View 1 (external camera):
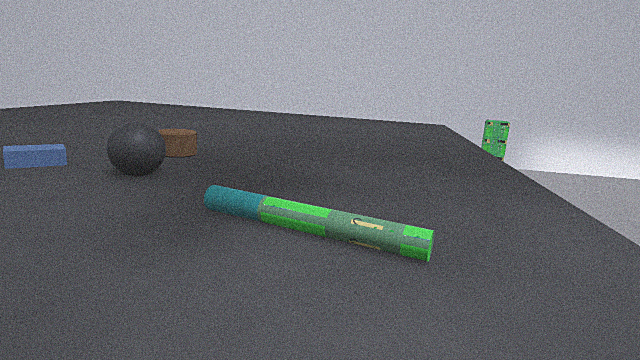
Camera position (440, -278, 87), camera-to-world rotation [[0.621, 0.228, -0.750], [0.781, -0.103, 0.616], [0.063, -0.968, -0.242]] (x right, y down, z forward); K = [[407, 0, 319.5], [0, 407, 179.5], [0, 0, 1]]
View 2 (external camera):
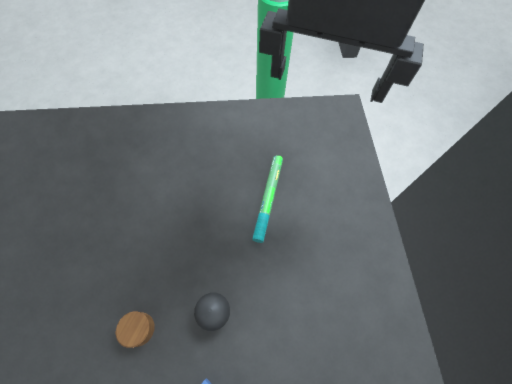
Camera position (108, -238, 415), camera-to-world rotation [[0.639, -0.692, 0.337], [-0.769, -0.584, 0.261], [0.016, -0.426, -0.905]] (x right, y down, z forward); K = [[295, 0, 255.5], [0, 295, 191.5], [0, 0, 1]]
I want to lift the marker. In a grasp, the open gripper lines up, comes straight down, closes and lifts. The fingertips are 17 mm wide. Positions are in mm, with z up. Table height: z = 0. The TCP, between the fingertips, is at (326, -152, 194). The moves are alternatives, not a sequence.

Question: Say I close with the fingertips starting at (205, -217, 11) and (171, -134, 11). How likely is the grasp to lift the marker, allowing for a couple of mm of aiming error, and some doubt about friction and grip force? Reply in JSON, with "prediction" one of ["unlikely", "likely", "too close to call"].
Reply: {"prediction": "unlikely"}

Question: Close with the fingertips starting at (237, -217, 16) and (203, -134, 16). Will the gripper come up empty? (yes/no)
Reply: yes

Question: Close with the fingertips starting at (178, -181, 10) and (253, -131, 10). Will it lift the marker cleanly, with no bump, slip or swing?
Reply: No.

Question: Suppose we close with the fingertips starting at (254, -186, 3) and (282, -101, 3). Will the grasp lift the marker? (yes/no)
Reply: yes

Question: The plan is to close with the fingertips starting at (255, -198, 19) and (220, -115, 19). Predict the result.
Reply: The fingers miss it, and close on air.
